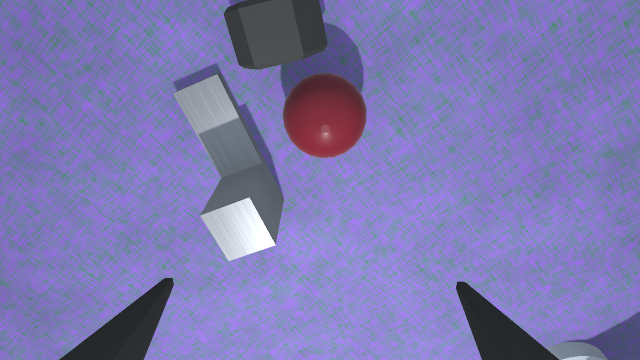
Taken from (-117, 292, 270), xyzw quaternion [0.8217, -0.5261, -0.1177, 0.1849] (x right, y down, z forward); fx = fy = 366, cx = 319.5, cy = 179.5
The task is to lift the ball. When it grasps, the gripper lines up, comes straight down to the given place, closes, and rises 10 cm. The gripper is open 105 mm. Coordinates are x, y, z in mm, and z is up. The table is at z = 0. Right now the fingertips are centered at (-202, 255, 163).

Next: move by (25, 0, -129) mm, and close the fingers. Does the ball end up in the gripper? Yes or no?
Yes

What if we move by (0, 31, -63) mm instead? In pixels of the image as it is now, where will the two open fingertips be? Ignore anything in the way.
(159, 177) and (364, 180)

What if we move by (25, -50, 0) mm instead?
(323, 276) and (607, 280)

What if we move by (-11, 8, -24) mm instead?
(167, 255) and (408, 259)

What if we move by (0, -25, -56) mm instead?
(260, 223) and (460, 226)
